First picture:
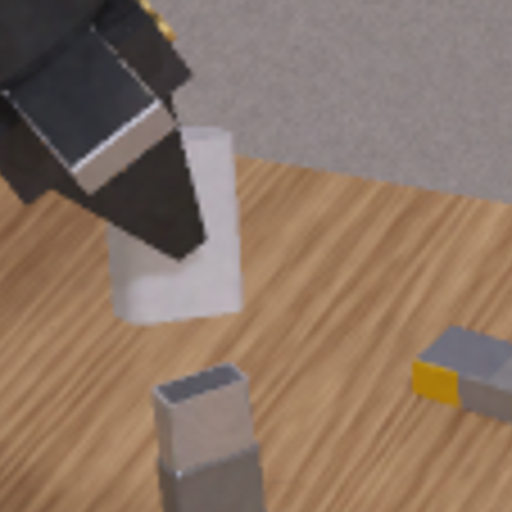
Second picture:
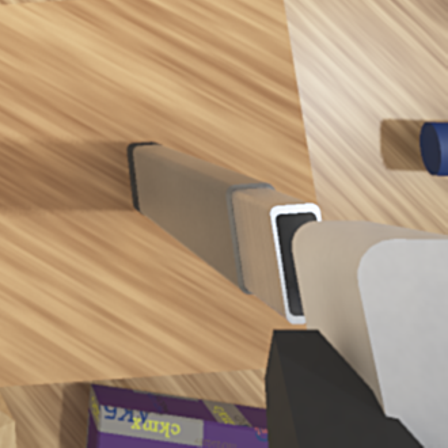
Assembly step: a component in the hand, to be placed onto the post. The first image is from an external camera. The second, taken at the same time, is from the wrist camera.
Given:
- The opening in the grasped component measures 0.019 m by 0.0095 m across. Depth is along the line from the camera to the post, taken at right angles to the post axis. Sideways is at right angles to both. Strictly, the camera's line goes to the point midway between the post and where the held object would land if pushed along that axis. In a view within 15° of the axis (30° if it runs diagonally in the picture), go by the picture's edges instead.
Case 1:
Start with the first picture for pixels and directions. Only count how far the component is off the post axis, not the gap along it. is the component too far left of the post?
yes
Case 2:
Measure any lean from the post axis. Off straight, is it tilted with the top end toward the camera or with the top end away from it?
Top away
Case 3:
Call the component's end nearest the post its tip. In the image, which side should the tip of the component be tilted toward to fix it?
Right
